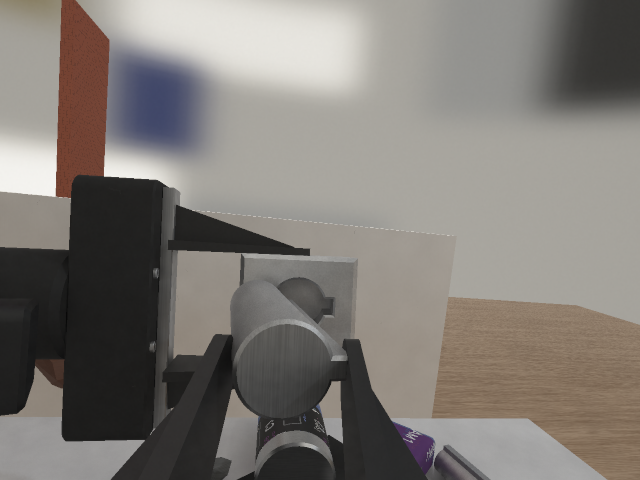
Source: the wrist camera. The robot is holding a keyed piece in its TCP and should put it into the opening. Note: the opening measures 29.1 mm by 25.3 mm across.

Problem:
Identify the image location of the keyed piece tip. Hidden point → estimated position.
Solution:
[256, 305]
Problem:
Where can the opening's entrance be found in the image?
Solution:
[298, 306]
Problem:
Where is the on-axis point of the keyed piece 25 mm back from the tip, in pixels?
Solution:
[261, 315]
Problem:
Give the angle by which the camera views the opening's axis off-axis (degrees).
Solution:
8
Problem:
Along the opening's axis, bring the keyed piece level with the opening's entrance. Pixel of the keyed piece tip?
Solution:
[258, 303]
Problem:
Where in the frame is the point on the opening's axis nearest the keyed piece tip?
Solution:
[297, 307]
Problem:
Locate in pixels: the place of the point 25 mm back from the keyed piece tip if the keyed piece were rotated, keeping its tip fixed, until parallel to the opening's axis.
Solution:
[248, 314]
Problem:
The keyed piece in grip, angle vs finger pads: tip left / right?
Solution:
Left
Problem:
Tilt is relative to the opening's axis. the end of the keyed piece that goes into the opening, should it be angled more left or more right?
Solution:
right
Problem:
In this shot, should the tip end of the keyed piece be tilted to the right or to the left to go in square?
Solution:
It should be tilted to the right.
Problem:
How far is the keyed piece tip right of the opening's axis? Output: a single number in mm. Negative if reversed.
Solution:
-18.6
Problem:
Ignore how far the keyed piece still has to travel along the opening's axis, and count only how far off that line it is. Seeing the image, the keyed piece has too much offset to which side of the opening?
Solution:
The left
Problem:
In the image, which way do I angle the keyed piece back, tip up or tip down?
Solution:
Tip down
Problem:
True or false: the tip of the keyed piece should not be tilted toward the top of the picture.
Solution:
True
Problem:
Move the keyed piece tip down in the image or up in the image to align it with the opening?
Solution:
Down
